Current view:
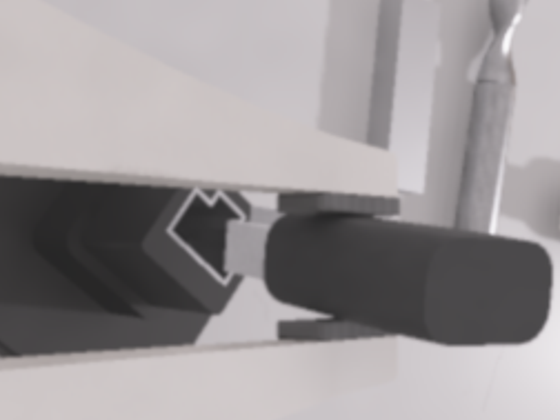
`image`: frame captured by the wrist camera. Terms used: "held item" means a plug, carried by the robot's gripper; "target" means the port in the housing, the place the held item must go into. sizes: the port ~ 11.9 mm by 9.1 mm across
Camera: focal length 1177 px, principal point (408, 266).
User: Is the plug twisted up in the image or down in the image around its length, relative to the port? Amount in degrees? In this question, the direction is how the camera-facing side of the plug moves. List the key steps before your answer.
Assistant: Across its tip, its midline runs from (261, 279) to (266, 214)
Matched to the port, that would run from (244, 272) to (282, 221)
So it's rolled about 37° down in the image
=> Down, 37 degrees

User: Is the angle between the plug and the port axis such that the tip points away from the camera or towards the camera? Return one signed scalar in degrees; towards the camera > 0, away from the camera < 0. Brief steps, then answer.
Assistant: If it were straight, the plug would be seen about 39° from end-on
It's seen about 30° from end-on
Its rear end leans 39 - 30 = 9° towards the camera, so its tip points away from the camera
=> -9

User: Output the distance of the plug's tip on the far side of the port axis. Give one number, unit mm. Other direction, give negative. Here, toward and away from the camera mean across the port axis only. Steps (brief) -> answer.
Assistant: Tip at (263, 246), port at (210, 237)
Gap along the axis ≈ 12.1 mm
Pushed straight in, it lands at (209, 243)
Its miss has a component of 0.4 px towards the camera
Scale that way ≈ 5.72 px/mm
Offset = 0.4 / 5.72 = 0.1 mm
=> -0.1

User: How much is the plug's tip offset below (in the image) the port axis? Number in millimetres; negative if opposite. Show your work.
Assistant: Tip at (263, 246), port at (210, 237)
Gap along the axis ≈ 12.1 mm
Pushed straight in, it lands at (209, 243)
Its miss has a component of 6.4 px down in the image
Scale that way ≈ 7.03 px/mm
Offset = 6.4 / 7.03 = 0.9 mm
=> 0.9
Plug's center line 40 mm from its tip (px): (447, 283)
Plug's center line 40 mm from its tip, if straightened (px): (491, 261)
